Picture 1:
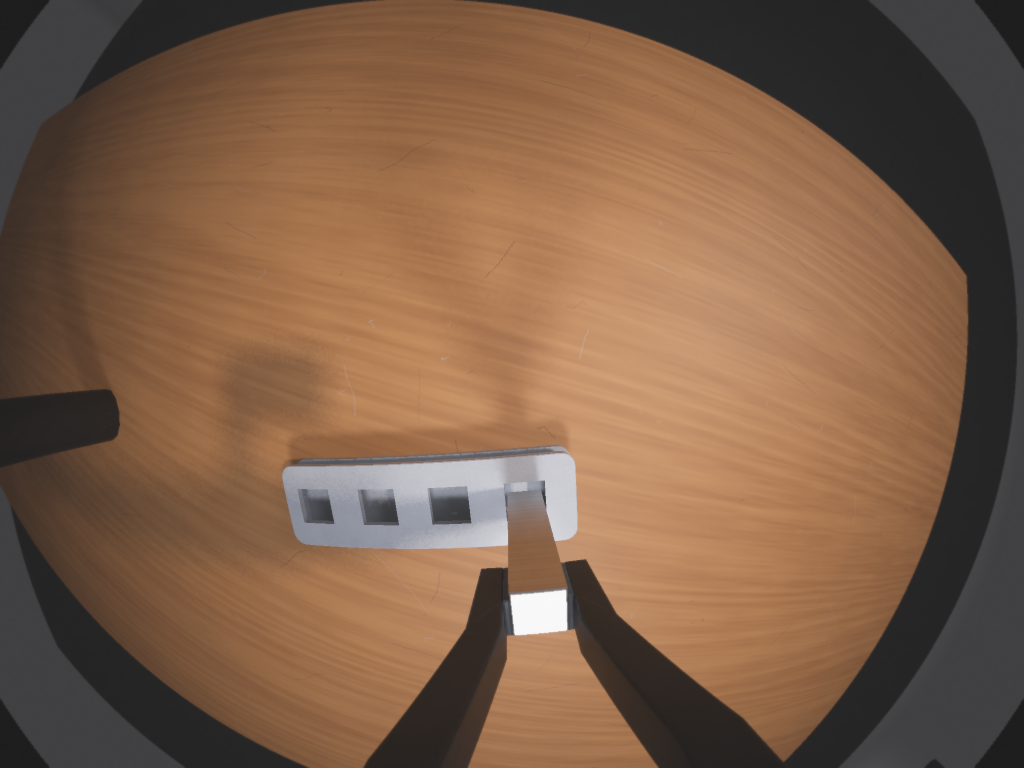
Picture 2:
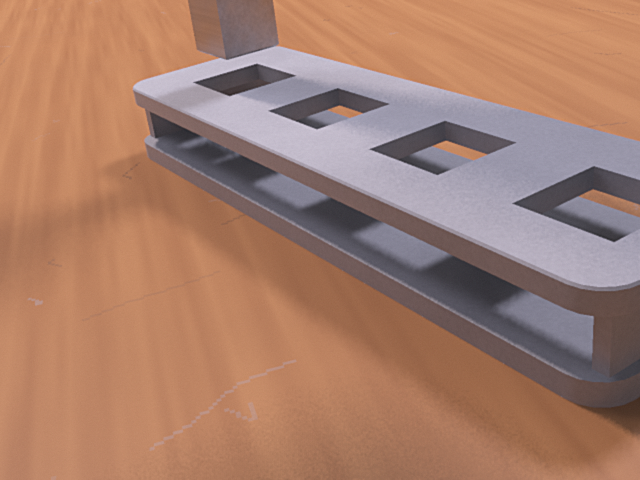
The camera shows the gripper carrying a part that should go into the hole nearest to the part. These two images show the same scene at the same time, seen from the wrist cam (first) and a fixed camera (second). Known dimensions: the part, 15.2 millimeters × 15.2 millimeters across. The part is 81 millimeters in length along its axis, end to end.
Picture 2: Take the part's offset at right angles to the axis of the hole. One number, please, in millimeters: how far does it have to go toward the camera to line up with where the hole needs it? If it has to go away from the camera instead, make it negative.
-0.8 mm
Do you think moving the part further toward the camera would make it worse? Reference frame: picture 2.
Yes
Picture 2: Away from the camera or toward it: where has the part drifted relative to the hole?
Toward it
